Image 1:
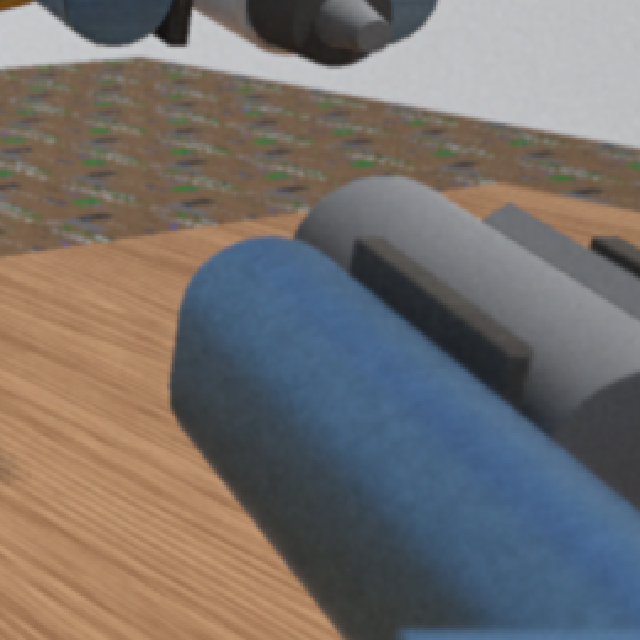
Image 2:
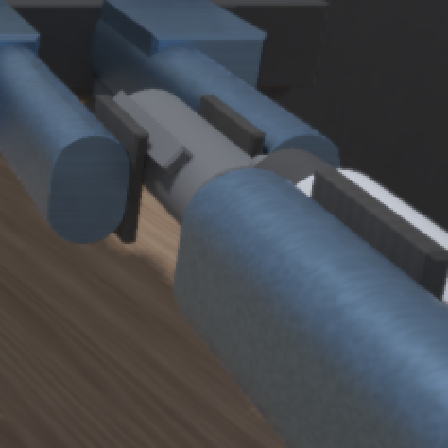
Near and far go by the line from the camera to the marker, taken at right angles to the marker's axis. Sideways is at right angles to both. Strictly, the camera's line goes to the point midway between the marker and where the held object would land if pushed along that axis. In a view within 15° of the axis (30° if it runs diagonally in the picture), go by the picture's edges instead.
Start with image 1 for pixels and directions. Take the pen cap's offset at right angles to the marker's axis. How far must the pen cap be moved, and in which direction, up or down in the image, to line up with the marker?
16.5 mm up
